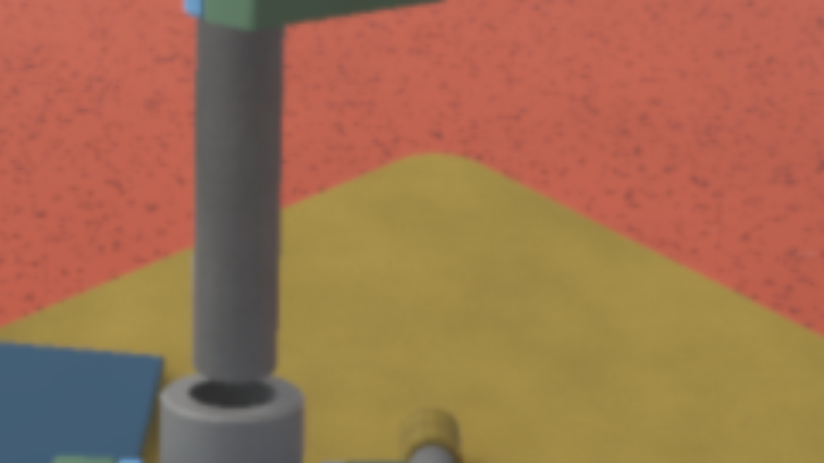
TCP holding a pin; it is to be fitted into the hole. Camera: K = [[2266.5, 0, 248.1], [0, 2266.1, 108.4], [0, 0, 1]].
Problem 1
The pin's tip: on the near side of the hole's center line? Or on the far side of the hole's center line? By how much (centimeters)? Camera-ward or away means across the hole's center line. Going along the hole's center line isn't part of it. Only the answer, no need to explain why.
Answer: far side, 0.14 cm
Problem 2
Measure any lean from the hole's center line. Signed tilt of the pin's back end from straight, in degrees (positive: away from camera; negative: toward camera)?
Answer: -6.9°
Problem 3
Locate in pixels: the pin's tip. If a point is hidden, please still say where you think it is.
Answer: [234, 363]
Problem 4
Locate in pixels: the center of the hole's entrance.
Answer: [233, 392]
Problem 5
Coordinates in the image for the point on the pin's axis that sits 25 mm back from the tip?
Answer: [239, 88]
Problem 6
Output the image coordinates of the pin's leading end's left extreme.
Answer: [192, 363]
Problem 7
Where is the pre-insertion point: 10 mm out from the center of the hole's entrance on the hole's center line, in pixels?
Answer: [234, 280]
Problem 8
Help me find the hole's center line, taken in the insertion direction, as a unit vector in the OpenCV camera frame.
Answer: [-0.02, 0.98, 0.22]
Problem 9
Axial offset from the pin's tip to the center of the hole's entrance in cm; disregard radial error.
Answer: 0.22 cm
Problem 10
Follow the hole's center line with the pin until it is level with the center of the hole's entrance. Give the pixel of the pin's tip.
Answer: [234, 387]
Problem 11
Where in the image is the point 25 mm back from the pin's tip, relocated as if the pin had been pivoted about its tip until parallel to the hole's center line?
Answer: [239, 79]
